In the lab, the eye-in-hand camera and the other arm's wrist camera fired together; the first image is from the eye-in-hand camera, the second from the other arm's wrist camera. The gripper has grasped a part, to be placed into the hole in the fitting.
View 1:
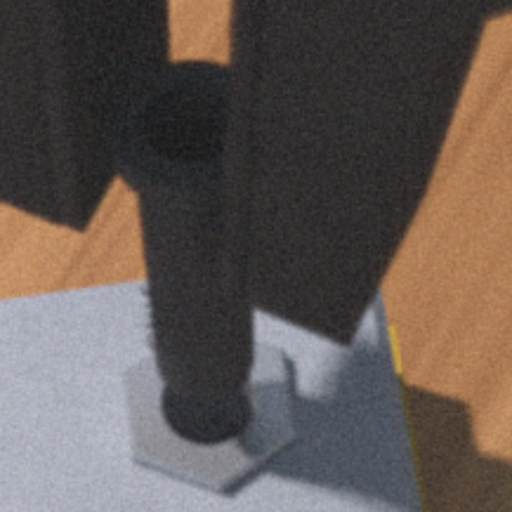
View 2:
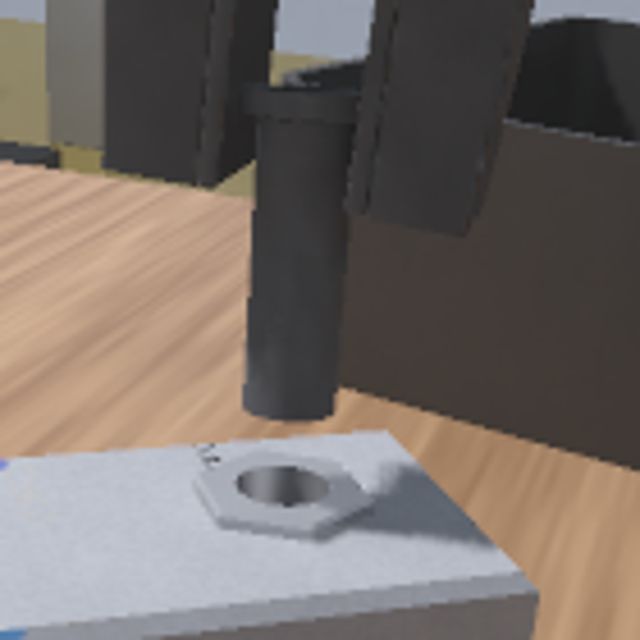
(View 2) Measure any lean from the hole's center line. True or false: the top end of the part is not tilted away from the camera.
False
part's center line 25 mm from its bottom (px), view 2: x=307, y=119
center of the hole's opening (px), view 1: x=208, y=401
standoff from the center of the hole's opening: 7.5 mm
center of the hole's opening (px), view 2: x=283, y=485
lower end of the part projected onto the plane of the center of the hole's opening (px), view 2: x=283, y=484
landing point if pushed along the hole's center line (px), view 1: x=209, y=400
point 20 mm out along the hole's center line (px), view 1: x=194, y=279
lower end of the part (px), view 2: x=289, y=408
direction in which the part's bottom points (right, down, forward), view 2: [-0.07, 0.94, 0.34]
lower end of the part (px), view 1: x=205, y=358
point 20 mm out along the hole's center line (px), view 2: x=297, y=273

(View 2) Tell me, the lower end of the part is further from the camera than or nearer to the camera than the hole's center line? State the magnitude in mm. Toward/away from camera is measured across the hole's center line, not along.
further, 0.1 mm
